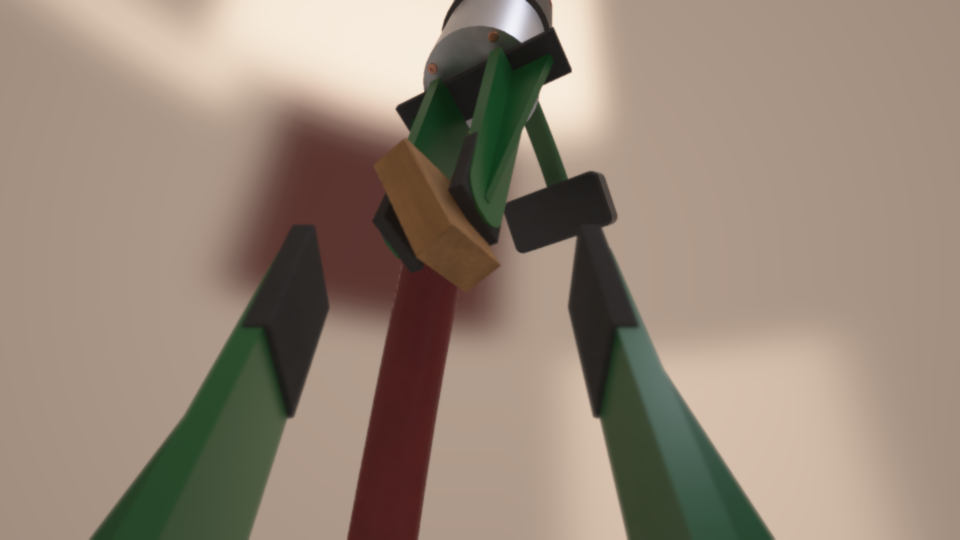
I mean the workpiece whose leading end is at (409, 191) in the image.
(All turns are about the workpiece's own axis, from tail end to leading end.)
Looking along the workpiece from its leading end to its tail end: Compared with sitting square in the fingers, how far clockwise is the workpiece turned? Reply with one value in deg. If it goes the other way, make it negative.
-22
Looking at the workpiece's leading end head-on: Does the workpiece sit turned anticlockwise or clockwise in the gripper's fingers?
anticlockwise
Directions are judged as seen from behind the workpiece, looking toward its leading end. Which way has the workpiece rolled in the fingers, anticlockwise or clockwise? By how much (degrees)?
22° clockwise
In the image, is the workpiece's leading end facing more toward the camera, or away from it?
toward
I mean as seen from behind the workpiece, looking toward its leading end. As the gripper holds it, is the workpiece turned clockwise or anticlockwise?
clockwise
